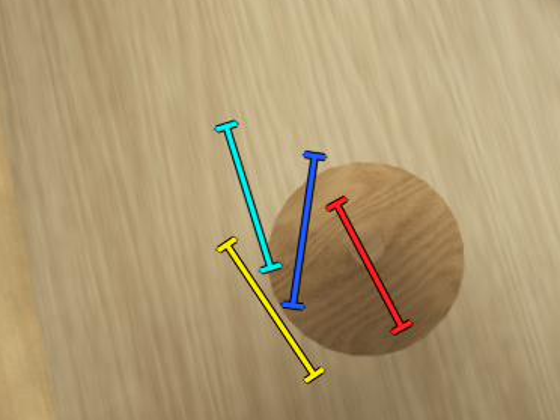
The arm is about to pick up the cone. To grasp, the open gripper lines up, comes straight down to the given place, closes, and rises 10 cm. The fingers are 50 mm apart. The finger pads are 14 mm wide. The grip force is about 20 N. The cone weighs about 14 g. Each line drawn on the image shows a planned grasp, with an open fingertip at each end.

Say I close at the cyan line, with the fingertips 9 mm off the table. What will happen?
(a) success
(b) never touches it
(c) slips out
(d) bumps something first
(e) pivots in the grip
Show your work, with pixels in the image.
Open fingertips: (226, 126) and (270, 267)
Way in: clear.
Between the pads: nothing. They close 4 mm short of it.
Answer: b
